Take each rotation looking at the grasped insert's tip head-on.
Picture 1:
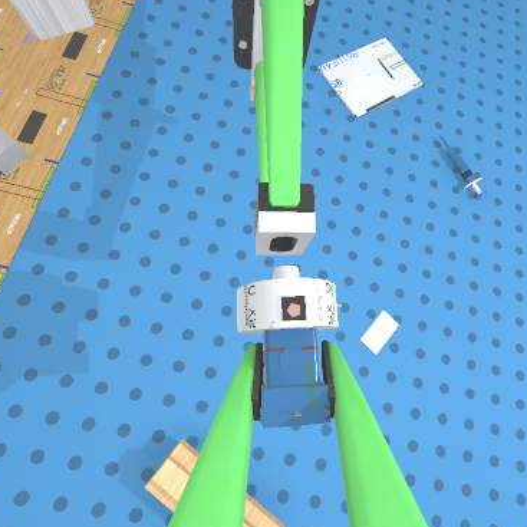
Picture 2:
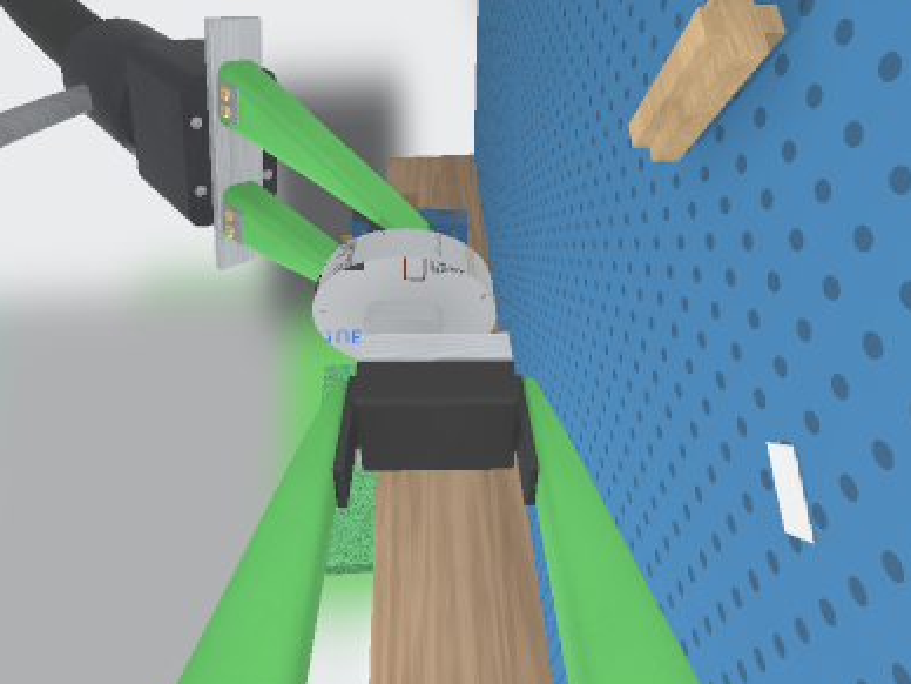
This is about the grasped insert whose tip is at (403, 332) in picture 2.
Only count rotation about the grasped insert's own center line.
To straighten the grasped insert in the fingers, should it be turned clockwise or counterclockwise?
Clockwise
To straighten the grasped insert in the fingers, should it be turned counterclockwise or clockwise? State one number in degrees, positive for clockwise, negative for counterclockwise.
+5.7
